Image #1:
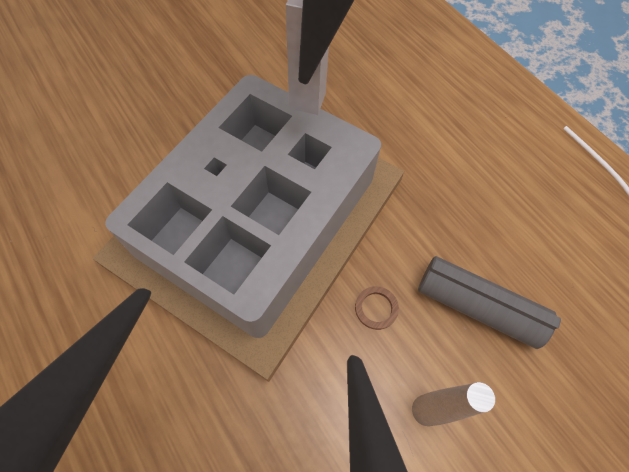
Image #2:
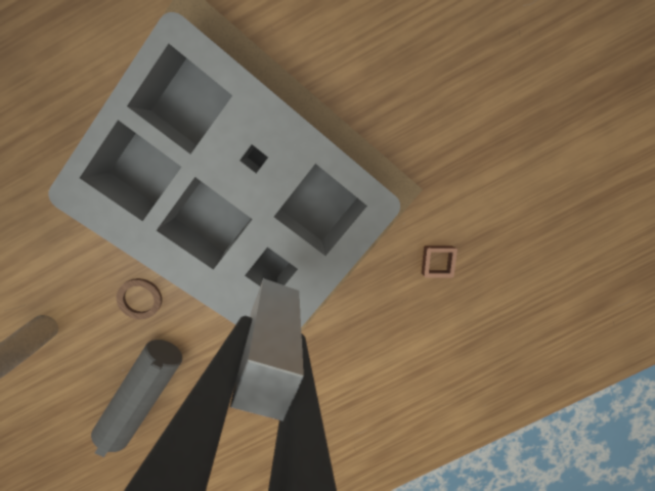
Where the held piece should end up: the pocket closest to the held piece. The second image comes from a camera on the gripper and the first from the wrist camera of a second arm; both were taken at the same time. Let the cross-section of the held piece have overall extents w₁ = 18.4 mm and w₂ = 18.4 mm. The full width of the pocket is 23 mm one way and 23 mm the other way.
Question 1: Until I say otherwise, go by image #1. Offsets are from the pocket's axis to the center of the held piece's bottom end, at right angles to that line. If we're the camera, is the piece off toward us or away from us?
away from us

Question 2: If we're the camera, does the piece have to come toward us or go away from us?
toward us

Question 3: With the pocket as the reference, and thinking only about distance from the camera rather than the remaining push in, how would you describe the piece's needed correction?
Closer to the camera

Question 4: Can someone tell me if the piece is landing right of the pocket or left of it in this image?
It's landing left of it.

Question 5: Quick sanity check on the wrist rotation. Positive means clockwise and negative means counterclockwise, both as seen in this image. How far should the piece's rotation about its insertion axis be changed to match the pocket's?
17°

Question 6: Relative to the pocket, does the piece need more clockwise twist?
Yes.

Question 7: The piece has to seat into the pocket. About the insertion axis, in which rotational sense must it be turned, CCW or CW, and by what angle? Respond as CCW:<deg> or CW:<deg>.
CW:17
